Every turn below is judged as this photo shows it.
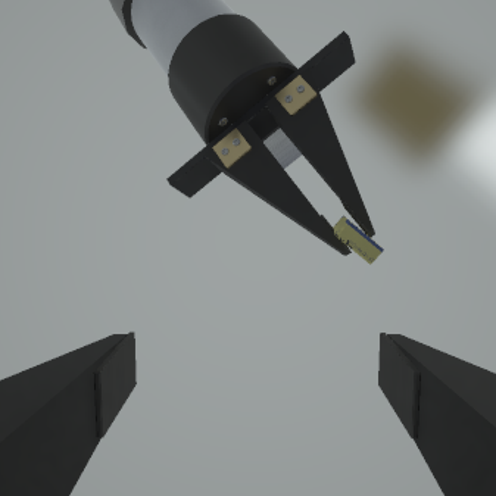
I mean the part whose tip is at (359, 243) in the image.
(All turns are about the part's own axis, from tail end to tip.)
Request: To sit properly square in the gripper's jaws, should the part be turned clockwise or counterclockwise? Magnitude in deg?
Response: 13° clockwise

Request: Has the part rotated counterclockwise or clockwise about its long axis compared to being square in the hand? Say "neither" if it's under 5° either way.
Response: counterclockwise
